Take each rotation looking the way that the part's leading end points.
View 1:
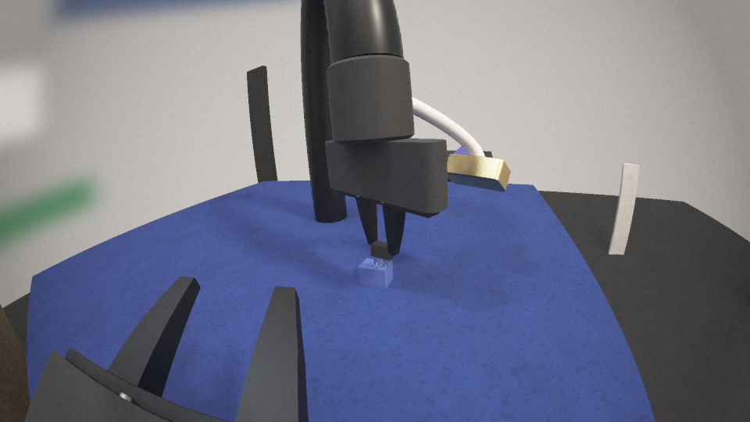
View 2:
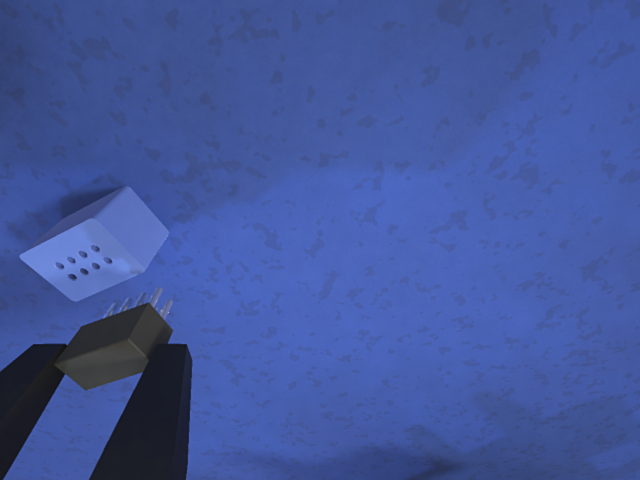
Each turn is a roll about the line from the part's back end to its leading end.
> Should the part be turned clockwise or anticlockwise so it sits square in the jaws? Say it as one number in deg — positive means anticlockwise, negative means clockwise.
-21.3
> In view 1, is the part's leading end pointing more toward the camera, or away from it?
Away
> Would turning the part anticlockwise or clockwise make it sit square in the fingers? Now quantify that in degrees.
Clockwise, 21.3°
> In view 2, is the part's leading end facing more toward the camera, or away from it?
Away
